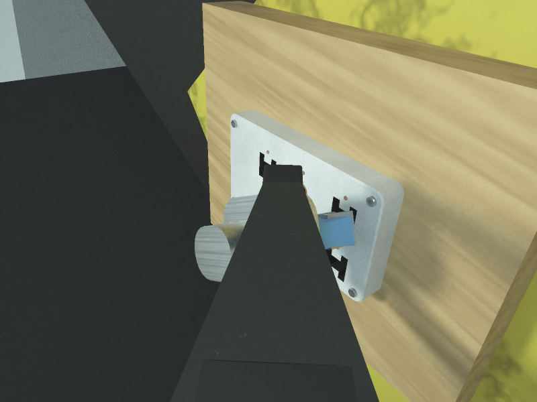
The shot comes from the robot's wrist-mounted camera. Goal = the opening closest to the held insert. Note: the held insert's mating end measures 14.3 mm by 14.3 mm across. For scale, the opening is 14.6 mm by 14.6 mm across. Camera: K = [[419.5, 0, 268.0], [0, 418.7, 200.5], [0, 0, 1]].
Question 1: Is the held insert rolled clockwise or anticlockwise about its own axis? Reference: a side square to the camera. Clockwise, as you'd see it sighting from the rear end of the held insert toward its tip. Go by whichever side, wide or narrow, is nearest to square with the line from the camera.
clockwise
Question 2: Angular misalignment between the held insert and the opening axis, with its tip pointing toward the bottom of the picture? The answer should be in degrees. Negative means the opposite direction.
+10
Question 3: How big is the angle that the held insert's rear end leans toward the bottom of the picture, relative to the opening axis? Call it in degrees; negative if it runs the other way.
-10
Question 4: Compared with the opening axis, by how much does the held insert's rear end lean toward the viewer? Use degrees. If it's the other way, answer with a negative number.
+8
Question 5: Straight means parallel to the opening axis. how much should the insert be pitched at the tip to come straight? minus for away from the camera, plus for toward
+8°
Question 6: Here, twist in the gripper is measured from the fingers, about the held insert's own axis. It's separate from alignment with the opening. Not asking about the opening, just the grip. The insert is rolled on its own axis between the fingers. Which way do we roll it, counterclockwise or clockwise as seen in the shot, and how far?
Clockwise, 31°
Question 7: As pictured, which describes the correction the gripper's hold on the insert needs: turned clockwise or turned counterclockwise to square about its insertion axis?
It needs to be turned clockwise.
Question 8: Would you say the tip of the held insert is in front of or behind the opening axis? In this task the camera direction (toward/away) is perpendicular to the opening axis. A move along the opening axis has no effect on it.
in front
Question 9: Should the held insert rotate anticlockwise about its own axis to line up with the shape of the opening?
no
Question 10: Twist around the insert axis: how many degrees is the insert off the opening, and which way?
31°, counterclockwise
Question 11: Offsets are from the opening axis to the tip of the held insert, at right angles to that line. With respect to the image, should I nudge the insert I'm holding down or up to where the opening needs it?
up
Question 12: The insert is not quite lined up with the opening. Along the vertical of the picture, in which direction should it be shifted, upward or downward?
Upward
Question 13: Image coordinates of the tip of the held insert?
(342, 227)
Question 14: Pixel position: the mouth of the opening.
(342, 216)
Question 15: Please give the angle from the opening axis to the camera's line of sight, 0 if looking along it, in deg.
49°
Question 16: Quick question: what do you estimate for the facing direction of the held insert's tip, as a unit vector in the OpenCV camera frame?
[0.78, -0.10, 0.61]
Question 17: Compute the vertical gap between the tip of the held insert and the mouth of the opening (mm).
5.8 mm
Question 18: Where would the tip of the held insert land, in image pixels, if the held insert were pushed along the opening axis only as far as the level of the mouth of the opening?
(351, 222)
